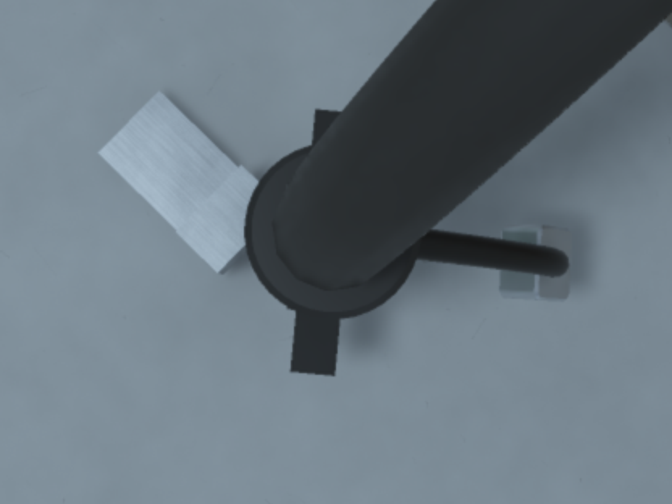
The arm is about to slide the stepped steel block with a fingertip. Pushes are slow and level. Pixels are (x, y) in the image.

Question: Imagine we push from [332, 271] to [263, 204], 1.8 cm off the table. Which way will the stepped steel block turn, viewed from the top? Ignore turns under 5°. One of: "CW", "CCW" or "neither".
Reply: CCW
